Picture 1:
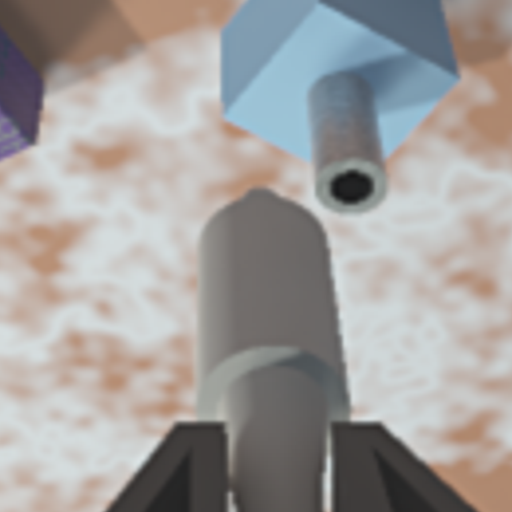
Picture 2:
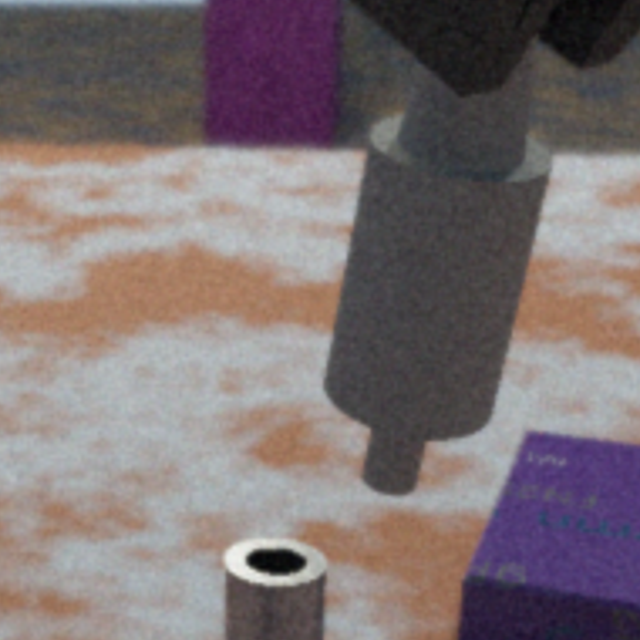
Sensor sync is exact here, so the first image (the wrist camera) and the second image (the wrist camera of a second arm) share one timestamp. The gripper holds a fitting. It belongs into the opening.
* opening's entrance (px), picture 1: [351, 187]
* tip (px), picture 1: [260, 204]
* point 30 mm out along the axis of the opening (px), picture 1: [380, 415]
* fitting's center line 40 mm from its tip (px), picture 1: [278, 488]
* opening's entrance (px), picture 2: [275, 560]
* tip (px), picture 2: [388, 481]
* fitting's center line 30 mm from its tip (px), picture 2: [457, 161]
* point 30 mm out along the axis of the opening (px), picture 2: [283, 224]
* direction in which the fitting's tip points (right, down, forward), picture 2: [-0.05, 0.88, 0.47]
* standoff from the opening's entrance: 5.3 mm
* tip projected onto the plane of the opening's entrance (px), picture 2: [386, 536]
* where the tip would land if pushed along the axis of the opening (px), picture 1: [258, 170]
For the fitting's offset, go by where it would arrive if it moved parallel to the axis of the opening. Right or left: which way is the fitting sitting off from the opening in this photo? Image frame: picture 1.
left
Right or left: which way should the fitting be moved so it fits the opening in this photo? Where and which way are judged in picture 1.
right
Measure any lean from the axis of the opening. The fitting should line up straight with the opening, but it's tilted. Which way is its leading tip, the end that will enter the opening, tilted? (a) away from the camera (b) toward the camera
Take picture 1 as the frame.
a
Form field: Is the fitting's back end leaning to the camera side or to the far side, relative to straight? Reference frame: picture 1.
The back end leans 10° to the camera side.
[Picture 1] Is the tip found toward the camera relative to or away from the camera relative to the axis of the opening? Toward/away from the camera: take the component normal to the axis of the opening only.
toward
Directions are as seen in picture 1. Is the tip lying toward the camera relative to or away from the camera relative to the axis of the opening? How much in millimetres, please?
toward, 3.6 mm
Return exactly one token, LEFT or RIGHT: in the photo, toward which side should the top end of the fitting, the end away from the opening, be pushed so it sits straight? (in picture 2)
LEFT
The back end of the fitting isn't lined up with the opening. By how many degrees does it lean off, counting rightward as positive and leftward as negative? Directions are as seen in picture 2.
+7°
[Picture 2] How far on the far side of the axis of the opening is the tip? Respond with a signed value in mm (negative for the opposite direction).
6.0
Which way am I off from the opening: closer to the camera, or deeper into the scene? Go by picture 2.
Deeper into the scene.
